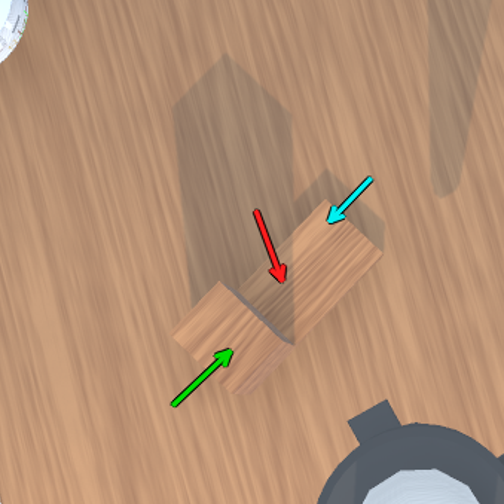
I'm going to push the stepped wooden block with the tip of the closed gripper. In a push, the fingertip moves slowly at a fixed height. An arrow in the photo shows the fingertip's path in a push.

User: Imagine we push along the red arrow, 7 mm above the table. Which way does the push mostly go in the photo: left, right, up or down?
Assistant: down

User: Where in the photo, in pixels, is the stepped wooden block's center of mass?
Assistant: (253, 324)

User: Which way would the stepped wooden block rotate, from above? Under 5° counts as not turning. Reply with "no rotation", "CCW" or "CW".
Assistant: CW
